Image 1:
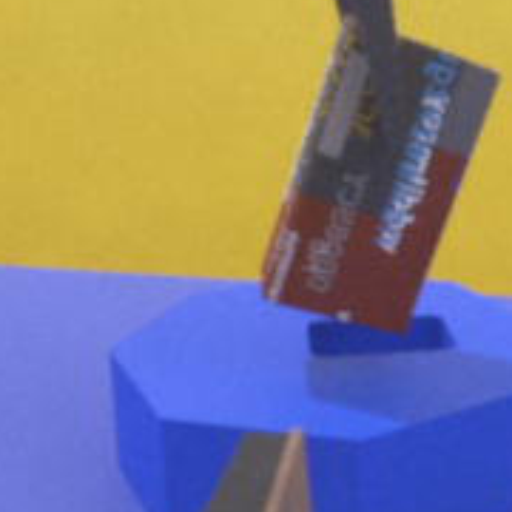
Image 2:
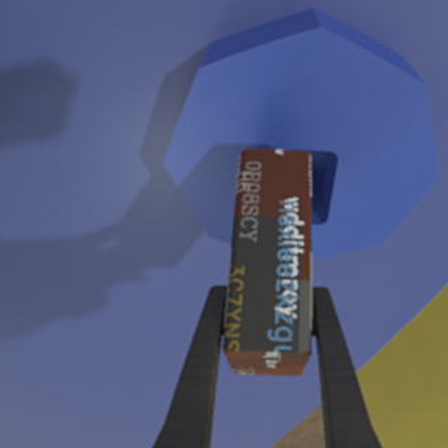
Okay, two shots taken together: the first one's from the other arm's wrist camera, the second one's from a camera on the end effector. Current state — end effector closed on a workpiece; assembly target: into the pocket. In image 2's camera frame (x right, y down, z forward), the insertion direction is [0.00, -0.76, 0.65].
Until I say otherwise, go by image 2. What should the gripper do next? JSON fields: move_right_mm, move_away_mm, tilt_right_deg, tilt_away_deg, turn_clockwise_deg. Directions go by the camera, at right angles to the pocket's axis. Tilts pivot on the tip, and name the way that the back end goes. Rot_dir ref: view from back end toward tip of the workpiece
{"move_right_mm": 11.7, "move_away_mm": 16.9, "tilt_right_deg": 3, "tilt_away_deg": -19, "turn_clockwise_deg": 2}
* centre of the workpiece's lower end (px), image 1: (331, 302)
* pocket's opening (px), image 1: (380, 334)
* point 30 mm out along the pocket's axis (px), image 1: (380, 240)
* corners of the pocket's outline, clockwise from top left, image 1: (305, 321), (440, 314), (459, 349), (310, 358)
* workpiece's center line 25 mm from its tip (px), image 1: (360, 220)
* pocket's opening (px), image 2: (301, 189)
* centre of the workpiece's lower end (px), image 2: (274, 180)
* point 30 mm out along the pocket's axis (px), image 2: (305, 231)
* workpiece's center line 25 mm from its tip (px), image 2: (272, 232)
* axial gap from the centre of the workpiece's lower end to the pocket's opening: 16.2 mm
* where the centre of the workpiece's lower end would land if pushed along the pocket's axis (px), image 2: (274, 160)
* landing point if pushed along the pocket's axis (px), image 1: (331, 355)
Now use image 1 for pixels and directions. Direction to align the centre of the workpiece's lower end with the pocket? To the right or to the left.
right
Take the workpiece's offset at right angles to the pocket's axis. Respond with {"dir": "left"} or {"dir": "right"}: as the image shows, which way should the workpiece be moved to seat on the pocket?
{"dir": "right"}
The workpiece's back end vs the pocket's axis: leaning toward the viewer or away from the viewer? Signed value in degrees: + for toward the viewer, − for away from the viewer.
-1
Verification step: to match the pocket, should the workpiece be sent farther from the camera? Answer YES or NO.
YES
